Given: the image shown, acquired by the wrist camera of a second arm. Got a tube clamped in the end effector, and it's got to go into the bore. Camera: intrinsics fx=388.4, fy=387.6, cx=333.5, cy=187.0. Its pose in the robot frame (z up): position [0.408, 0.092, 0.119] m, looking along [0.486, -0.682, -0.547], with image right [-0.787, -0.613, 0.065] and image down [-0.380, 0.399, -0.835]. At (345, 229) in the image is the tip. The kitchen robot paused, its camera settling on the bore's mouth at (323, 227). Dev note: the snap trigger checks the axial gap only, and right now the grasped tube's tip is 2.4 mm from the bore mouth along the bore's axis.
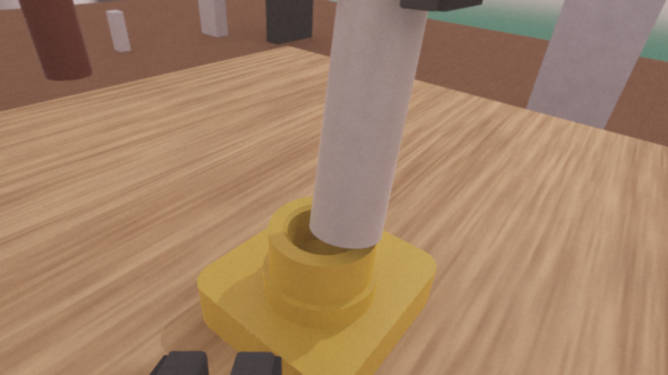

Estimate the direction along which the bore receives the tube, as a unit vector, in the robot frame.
[0.00, 0.00, -1.00]
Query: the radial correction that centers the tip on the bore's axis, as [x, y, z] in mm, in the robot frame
[7.2, 1.4, 0.0]
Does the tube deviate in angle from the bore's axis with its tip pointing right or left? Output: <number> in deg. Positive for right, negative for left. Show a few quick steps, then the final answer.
Tip at (345, 229)
50 mm back along its center line: (374, 56)
If it were straight, that would be at (363, 62)
The difference has a component of 12.2 px right
At about 4.12 px/mm, that's 12.2 / 4.12 = 3.0 mm
Its rear end leans asin(3.0 / 50) = 3° that way, so its tip points left
=> -3
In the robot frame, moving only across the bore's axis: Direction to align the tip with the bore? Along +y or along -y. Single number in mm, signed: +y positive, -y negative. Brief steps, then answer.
Move right ≈ -6.7 mm, along [-0.82, -0.57, 0.00]
Move farther from the camera ≈ 2.9 mm, along [0.57, -0.82, 0.00]
y: -6.7 × -0.57 + 2.9 × -0.82 = 1.4 mm
=> 1.4
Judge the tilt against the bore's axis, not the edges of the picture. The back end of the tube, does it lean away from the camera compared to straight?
Yes
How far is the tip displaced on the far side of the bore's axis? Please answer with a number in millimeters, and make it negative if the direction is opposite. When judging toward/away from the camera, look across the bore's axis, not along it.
-2.9
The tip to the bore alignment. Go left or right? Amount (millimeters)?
Left, 6.7 mm
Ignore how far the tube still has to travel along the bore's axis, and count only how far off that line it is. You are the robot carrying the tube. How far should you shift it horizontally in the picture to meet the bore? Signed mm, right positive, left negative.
-6.7 mm
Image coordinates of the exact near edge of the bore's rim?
(320, 252)
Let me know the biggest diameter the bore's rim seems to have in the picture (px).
73 px
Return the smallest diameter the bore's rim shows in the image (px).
46 px
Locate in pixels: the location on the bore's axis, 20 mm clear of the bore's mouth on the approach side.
(327, 172)
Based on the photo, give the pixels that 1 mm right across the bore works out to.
3.2
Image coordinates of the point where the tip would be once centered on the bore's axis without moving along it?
(324, 221)
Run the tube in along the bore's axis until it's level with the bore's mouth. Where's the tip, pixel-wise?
(345, 235)
